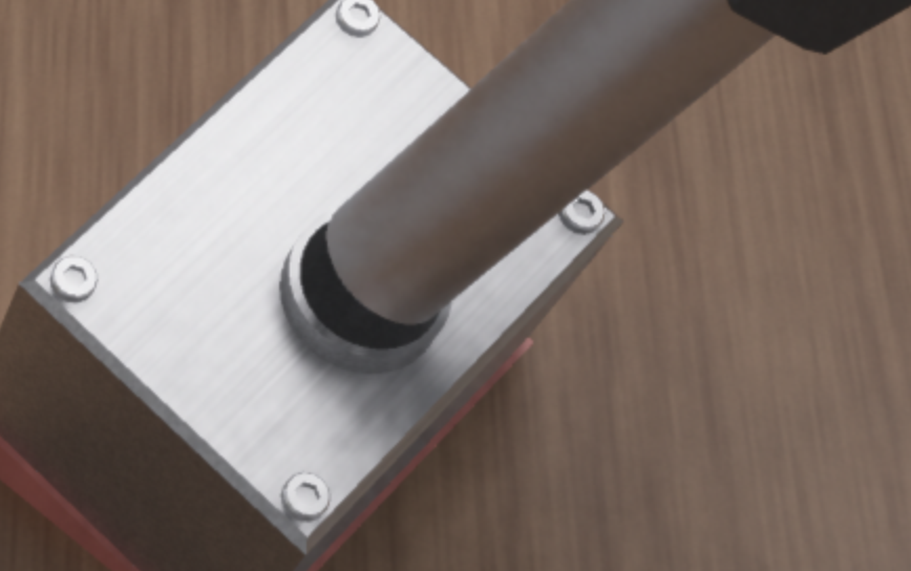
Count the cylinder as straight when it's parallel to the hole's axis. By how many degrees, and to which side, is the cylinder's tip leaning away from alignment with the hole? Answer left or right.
20.1 degrees, left
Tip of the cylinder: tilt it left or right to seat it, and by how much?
Right by 20.1°
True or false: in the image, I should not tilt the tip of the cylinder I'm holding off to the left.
True
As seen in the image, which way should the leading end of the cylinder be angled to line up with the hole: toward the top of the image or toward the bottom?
top
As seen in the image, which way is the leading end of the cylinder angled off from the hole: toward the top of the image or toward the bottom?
bottom
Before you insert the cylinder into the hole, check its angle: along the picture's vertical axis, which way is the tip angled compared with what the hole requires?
Down
